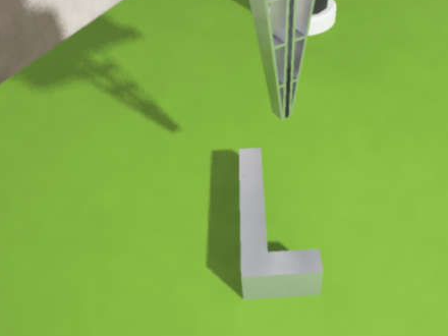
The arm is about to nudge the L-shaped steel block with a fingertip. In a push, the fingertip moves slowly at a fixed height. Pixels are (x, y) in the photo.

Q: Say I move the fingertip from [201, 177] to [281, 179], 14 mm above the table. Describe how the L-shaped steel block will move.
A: It slides, and turns clockwise by about 30° (seen from above).
